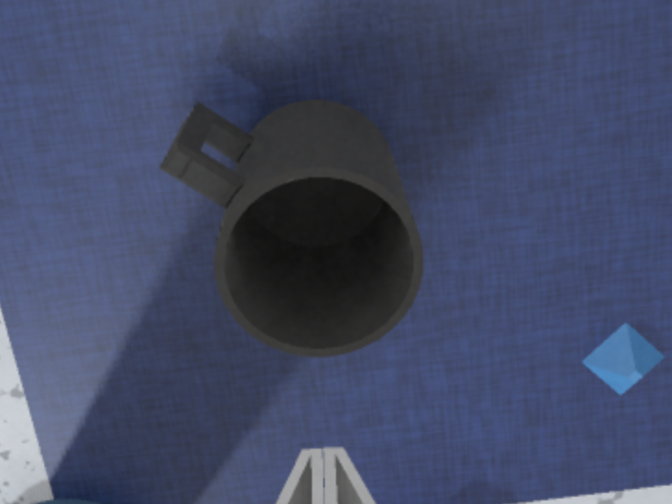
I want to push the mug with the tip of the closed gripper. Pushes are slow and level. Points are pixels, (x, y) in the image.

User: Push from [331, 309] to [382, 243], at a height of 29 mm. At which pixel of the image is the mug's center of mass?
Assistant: [304, 201]

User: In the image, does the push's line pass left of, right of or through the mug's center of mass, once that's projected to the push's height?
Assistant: Right of it

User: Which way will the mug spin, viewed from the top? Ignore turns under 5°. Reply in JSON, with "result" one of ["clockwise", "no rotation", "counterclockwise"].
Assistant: {"result": "counterclockwise"}
